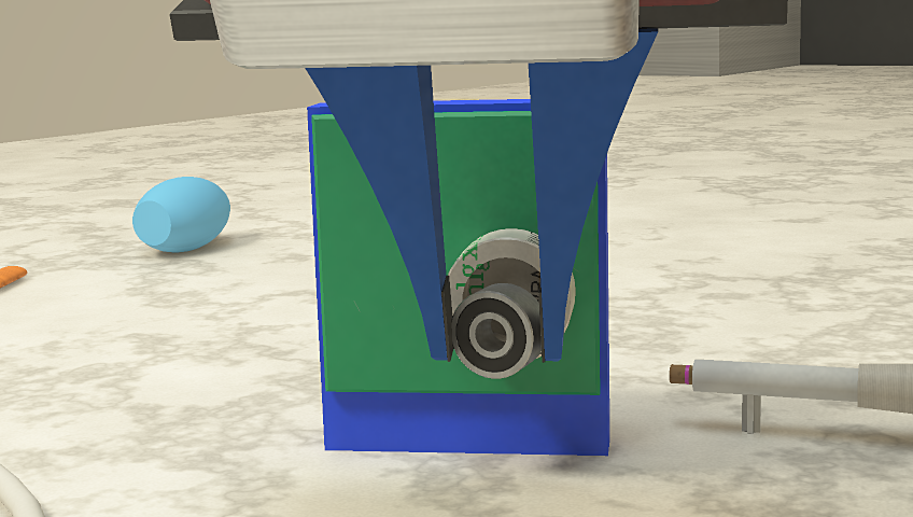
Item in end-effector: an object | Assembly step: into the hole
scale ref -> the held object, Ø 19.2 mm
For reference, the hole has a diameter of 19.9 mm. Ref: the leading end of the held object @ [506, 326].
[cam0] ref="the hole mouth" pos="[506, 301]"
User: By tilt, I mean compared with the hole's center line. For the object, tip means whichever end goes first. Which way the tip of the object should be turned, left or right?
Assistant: It should be turned to the left.
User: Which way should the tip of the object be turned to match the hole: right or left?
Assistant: Left
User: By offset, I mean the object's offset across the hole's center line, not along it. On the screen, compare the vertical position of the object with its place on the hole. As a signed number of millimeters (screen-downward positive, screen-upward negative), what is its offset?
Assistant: +4.8 mm
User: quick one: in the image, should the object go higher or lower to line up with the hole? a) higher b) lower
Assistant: a
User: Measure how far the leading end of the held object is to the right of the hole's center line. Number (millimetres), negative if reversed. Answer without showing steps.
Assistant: 0.2
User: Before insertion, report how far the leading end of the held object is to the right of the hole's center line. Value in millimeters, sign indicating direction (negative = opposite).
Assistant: 0.2
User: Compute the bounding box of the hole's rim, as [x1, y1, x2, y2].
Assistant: [462, 258, 551, 345]
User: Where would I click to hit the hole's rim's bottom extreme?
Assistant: [506, 345]
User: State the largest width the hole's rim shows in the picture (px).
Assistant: 90 px
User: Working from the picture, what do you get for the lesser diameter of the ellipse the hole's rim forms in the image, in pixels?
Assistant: 87 px
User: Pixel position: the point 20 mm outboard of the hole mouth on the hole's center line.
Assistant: [496, 323]
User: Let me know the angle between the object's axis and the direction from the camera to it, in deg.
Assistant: 25.8°
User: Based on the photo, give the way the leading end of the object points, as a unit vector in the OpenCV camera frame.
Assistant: [0.40, -0.18, 0.90]
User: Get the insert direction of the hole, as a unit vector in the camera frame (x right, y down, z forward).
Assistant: [0.14, -0.19, 0.97]
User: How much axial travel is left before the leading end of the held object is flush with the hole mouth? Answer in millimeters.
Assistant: Can't tell exactly when looking along the axis: roughly 0 to 22 mm. A look from the side would settle it.
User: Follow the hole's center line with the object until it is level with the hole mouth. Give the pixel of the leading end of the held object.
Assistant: [507, 323]
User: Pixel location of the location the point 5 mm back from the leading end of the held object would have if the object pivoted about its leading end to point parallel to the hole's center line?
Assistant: [503, 331]
